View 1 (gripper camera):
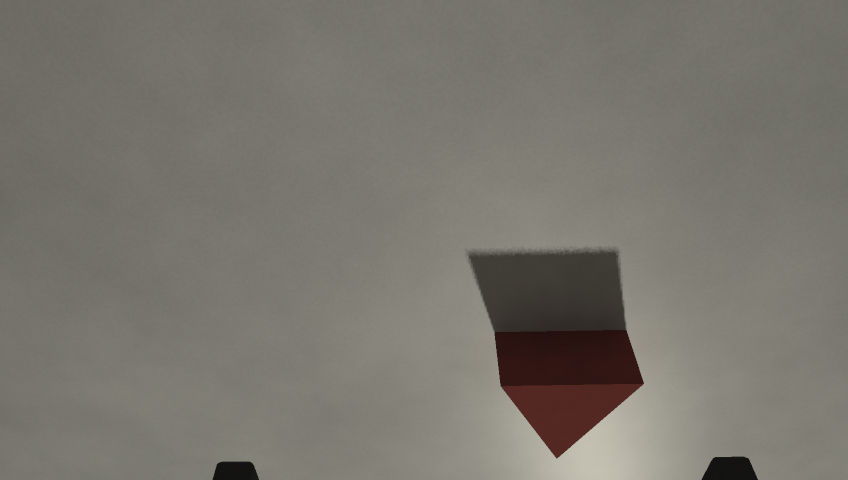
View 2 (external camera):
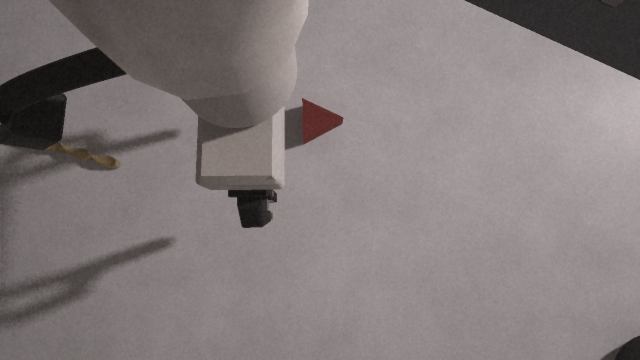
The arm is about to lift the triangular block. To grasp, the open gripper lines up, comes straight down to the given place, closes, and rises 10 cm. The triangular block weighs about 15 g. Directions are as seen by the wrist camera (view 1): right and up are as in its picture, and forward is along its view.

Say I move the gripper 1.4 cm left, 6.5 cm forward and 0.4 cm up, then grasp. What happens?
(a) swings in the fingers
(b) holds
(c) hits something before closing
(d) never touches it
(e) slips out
c

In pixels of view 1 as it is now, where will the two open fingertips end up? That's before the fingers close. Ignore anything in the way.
[269, 385] and [565, 382]
